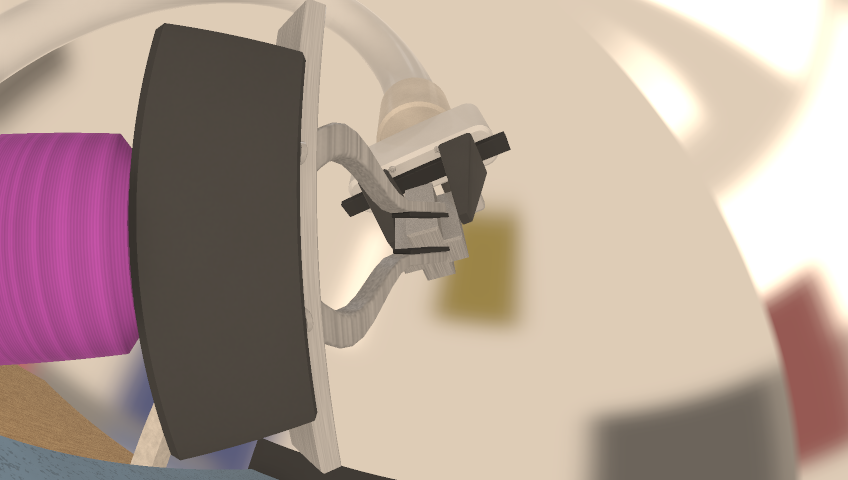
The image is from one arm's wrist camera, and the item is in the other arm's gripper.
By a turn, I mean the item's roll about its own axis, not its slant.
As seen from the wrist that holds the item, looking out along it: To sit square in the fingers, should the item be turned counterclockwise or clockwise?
Clockwise
